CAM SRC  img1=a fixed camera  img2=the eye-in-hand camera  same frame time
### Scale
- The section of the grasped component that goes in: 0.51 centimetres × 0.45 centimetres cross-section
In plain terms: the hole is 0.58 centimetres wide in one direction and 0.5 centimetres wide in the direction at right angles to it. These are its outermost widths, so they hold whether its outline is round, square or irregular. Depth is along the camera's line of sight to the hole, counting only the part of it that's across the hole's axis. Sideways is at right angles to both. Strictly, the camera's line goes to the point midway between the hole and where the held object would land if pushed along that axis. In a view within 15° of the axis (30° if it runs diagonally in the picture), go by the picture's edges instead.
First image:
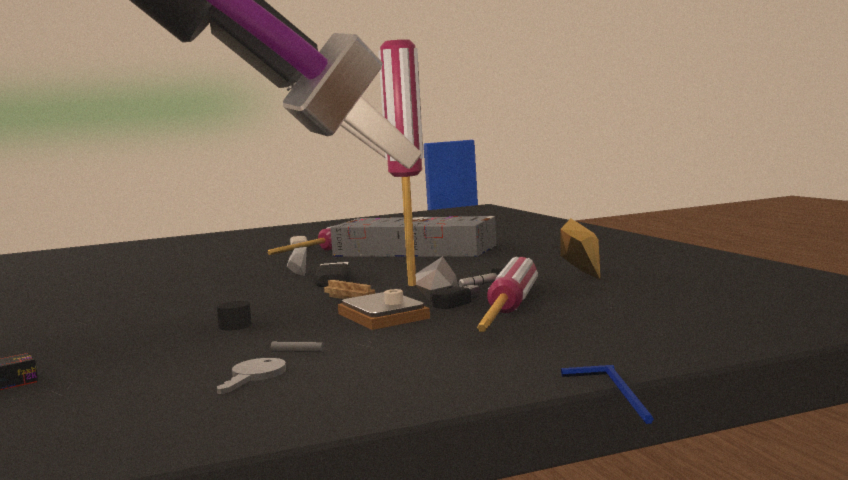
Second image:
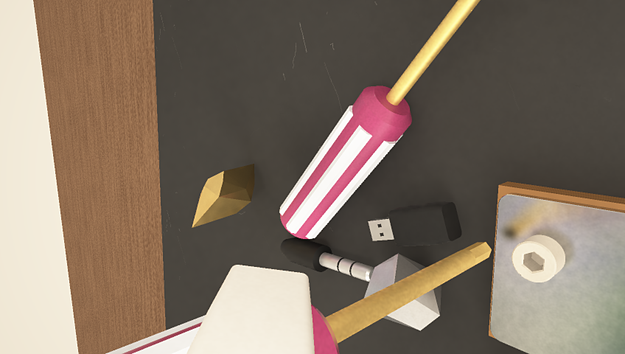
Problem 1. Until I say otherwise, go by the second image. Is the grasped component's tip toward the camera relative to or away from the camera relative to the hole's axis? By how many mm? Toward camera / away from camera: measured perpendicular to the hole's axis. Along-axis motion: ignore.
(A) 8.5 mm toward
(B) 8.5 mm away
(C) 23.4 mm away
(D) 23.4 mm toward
B
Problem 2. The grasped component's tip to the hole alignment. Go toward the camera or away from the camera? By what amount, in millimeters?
8.5 mm toward
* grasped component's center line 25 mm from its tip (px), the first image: (409,245)
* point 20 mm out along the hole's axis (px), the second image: (499,287)
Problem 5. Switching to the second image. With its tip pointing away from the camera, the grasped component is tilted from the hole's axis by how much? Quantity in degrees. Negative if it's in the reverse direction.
2
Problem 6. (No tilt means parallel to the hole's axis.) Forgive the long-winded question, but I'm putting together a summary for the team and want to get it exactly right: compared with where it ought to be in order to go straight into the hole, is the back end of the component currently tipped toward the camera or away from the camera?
Toward
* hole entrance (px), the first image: (393,291)
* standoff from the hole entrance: 1.7 mm
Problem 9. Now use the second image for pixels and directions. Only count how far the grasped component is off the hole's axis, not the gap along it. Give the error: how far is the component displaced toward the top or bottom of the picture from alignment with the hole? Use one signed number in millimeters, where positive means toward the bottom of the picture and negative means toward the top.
-9.7 mm
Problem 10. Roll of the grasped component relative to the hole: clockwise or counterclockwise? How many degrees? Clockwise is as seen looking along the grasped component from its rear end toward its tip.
14 deg clockwise
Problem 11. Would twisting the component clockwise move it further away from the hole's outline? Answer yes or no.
Yes
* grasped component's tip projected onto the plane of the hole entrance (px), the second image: (486,247)
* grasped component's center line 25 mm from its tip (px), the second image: (437,274)
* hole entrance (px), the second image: (532,262)
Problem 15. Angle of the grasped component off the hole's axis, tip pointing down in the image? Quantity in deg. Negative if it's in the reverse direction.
1
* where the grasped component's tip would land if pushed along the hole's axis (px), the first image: (412,287)
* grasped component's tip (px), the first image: (412,285)
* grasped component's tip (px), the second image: (483,249)
